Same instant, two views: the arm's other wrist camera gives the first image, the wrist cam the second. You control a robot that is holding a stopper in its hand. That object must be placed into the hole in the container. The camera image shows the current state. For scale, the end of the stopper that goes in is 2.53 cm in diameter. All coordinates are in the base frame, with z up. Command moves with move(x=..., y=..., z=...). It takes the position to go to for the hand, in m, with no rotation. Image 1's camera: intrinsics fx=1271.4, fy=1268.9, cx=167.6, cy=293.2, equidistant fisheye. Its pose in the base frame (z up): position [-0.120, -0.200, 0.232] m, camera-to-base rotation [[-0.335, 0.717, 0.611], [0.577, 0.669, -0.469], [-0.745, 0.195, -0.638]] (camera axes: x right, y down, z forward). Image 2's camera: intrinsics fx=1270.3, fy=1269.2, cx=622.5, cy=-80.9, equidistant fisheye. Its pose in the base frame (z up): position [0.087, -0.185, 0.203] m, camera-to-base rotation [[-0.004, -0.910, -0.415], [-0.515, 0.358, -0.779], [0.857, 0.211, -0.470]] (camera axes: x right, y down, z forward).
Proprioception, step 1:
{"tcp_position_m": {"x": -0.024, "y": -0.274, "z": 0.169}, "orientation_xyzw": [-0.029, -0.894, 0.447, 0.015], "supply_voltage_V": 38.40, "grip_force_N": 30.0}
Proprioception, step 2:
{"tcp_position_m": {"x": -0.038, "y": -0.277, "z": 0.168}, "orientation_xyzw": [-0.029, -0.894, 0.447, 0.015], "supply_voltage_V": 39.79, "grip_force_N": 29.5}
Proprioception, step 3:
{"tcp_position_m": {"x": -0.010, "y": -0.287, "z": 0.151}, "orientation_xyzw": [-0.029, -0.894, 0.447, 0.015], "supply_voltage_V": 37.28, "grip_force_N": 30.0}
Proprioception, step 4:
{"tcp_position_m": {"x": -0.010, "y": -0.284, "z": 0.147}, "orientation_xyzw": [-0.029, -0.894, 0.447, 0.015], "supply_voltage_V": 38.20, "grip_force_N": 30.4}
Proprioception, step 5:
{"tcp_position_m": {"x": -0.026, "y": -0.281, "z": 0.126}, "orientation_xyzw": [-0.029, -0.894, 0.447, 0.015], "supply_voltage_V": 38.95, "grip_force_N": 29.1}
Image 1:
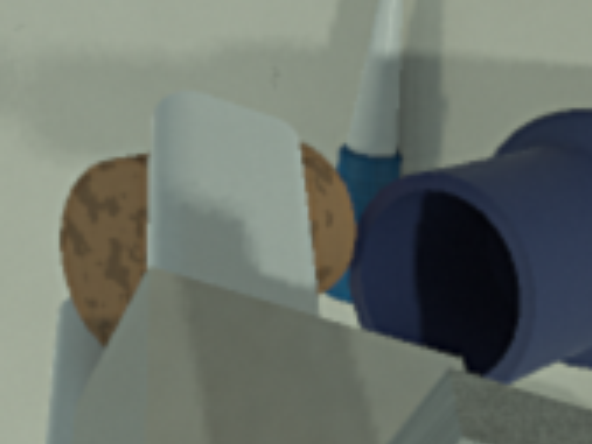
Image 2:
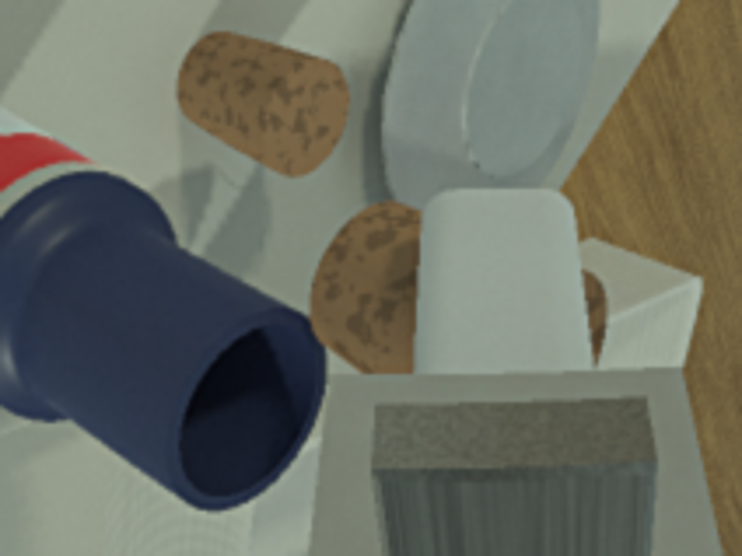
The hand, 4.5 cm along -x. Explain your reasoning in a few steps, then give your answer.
Now at {"x": -0.026, "y": -0.281, "z": 0.126}
Move by {"x": -0.045, "y": 0.000, "z": 0.000}
x: -0.026 - 0.045 = -0.071
y: -0.281 + 0.000 = -0.281
z: 0.126 + 0.000 = 0.126
Answer: move(x=-0.071, y=-0.281, z=0.126)
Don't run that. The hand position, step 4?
{"x": -0.010, "y": -0.284, "z": 0.147}
